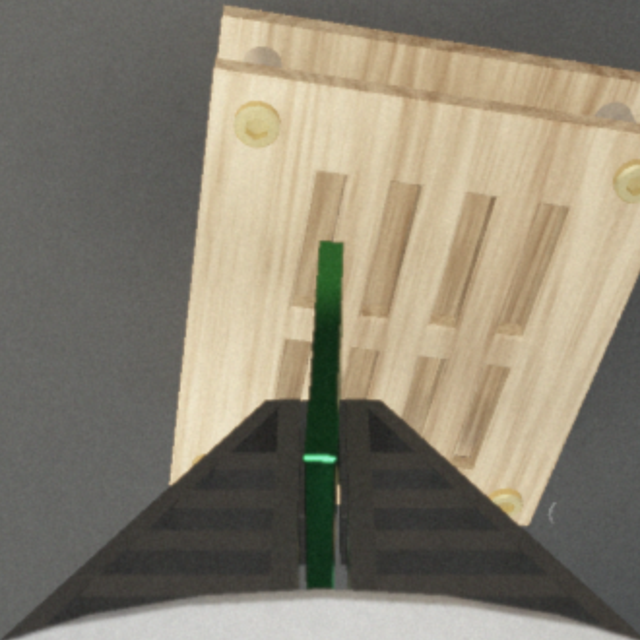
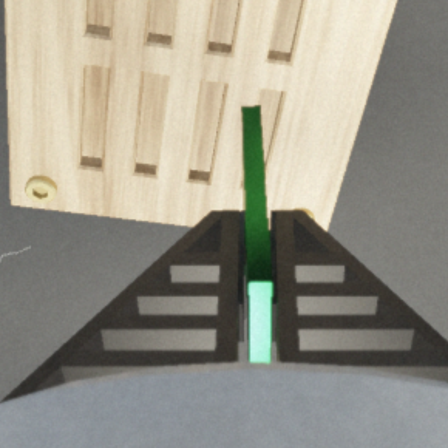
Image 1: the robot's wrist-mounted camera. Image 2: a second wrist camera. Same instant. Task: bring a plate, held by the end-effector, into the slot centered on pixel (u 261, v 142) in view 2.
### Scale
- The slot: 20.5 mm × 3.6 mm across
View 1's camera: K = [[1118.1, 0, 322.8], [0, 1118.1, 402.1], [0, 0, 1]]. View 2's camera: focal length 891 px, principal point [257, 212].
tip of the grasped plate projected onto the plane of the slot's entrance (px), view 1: [330, 269]
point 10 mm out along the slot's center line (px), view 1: [317, 294]

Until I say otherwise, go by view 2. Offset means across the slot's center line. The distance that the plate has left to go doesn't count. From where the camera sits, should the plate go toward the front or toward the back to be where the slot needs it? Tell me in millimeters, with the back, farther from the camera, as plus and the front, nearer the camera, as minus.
+3.5 mm

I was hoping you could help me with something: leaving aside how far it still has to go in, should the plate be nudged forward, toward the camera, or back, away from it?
back
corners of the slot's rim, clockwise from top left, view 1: [316, 173], [347, 177], [319, 312], [291, 308]
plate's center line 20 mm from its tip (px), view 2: [255, 247]

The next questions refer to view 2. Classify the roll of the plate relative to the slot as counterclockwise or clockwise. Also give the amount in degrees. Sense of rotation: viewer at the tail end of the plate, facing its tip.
9° counterclockwise
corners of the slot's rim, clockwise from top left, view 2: [260, 90], [283, 93], [261, 189], [241, 187]

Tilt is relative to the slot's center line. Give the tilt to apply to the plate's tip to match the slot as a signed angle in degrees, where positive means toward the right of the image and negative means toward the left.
+2°
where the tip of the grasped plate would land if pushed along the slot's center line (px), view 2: [251, 125]
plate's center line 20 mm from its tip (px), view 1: [325, 420]
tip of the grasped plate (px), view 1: [331, 308]
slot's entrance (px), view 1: [318, 246]
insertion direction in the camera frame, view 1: [0.00, -0.68, 0.74]
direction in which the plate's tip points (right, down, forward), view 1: [0.04, -0.67, 0.74]
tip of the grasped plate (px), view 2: [251, 156]
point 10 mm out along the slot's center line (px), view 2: [261, 181]
